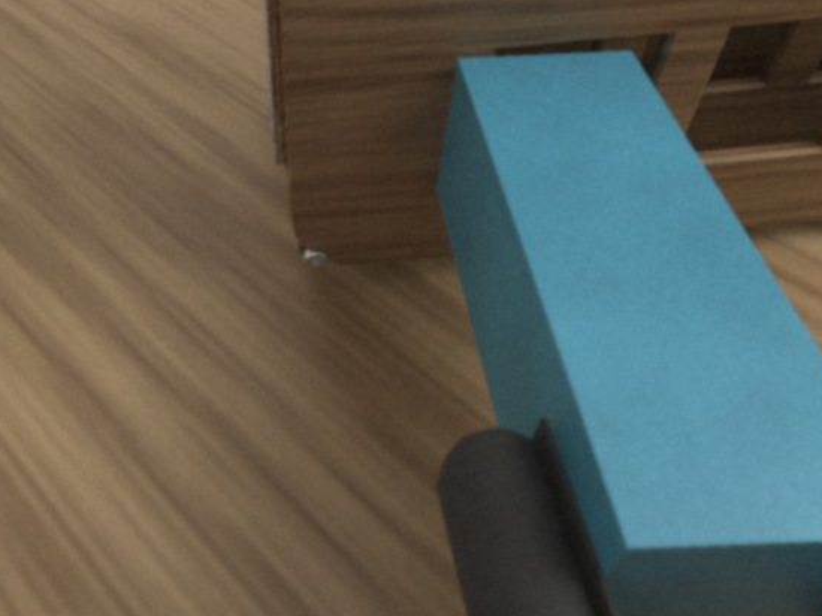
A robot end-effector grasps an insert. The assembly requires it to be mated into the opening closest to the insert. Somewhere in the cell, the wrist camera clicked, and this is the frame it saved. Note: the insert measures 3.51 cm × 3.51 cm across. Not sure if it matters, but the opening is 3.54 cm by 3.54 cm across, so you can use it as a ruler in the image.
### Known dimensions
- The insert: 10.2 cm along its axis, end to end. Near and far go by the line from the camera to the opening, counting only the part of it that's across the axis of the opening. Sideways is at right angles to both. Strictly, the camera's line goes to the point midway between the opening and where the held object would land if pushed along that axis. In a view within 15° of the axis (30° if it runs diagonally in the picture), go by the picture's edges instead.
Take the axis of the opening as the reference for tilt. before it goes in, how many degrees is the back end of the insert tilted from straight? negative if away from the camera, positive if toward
+2°
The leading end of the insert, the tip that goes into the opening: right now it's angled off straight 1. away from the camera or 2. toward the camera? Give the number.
1
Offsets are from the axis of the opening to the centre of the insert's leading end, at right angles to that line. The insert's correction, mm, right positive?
7.8 mm
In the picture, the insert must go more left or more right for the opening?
More right
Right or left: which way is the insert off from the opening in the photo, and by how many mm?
Left, 7.8 mm
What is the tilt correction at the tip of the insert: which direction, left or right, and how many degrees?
Left, 2°
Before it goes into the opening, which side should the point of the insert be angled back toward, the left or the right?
It should be angled back toward the left.
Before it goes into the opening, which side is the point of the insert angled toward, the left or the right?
It's angled toward the right.
